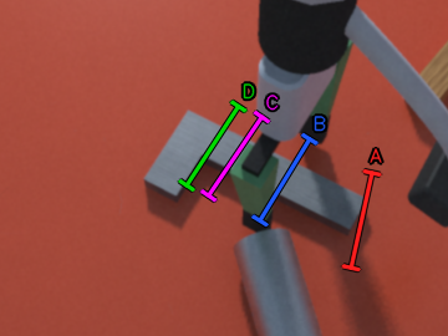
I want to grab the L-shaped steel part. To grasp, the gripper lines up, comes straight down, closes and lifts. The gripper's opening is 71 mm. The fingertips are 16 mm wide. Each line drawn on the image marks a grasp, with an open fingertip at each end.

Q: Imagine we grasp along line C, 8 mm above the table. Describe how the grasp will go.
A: It's held firmly, and lifts cleanly.
